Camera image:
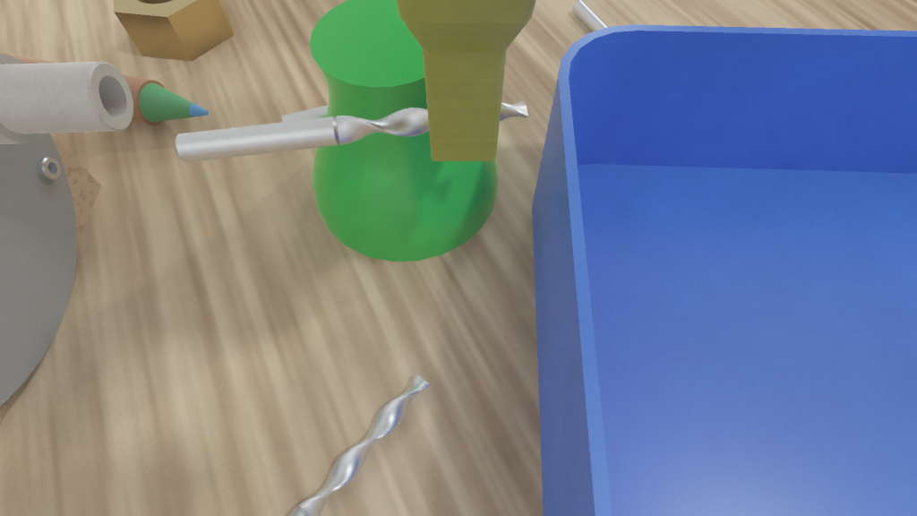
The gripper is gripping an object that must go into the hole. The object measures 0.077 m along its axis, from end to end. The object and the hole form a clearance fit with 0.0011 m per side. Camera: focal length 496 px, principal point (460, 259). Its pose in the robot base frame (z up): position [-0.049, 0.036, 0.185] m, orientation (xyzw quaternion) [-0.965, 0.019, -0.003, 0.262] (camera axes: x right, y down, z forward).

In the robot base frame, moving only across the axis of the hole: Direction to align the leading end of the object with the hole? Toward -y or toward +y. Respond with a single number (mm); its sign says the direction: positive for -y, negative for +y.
-6.2

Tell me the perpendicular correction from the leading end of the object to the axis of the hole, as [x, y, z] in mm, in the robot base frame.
[0.0, 6.2, 9.3]

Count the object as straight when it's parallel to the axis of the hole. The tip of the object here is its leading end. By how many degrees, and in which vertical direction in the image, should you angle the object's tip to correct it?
5° up

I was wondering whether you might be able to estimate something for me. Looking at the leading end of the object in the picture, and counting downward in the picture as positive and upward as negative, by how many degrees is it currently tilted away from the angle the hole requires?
+5°

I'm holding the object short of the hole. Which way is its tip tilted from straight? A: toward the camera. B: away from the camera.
A

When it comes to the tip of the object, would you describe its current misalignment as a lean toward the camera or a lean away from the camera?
Toward

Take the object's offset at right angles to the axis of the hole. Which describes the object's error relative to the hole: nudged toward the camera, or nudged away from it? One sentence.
It's nudged away from the camera.

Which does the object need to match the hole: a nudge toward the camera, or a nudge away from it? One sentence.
It needs a nudge toward the camera.

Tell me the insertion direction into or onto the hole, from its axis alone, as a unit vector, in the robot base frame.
[-1.00, 0.00, 0.00]

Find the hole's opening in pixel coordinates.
(113, 97)

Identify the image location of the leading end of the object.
(180, 148)

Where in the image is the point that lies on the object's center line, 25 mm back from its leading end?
(295, 135)

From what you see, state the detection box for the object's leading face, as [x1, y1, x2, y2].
[174, 137, 186, 160]

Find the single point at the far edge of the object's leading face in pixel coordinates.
(185, 147)

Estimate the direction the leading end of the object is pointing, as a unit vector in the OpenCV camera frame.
[-0.99, 0.13, -0.06]

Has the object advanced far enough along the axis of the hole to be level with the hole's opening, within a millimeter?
No

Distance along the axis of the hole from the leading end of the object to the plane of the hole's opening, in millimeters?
10.9 mm

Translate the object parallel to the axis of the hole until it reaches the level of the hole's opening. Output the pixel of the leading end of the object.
(130, 150)

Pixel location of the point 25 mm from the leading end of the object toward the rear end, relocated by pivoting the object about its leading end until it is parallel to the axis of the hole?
(295, 145)

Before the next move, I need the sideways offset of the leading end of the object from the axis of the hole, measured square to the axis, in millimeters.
11.2
